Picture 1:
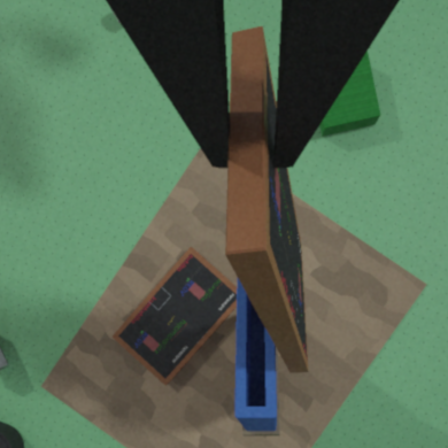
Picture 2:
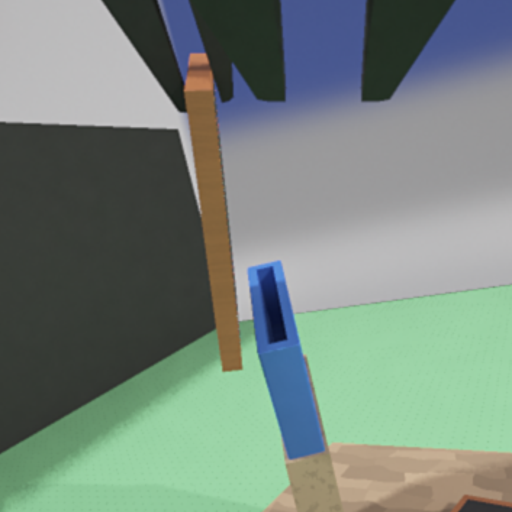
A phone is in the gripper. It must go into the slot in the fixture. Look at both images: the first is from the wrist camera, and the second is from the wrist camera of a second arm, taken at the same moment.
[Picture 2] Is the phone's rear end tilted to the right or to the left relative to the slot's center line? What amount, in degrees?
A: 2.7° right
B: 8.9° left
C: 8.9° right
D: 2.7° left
C
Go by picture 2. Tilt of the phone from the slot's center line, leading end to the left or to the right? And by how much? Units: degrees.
left, 8.9°
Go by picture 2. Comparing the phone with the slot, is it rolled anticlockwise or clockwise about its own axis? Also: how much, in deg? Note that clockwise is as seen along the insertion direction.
0.0°
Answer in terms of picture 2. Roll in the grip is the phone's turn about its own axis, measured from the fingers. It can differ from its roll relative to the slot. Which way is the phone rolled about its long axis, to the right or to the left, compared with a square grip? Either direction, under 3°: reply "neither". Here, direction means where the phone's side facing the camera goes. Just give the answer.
neither
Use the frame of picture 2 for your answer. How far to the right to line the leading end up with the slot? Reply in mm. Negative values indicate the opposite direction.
22.4
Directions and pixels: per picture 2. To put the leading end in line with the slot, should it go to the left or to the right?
right
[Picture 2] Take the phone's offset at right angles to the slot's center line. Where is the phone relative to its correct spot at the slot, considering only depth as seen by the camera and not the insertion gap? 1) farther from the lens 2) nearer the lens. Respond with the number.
2
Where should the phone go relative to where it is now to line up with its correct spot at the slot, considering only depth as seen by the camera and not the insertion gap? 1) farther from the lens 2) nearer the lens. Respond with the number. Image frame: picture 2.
1
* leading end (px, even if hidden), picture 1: (296, 305)
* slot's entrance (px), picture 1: (255, 334)
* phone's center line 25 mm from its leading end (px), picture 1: (290, 284)
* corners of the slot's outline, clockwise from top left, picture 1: (246, 272), (264, 271), (265, 406), (245, 406)
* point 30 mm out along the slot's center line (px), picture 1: (252, 312)
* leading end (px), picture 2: (230, 326)
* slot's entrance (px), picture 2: (270, 301)
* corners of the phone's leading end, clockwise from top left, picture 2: (220, 290), (235, 289), (241, 370), (223, 372)
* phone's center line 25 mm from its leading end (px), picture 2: (224, 281)
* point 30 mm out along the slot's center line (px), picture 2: (257, 249)
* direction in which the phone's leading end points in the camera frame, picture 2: [0.01, 0.84, 0.55]
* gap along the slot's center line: 0.9 mm
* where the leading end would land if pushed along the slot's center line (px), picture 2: (230, 327)
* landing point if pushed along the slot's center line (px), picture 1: (296, 305)
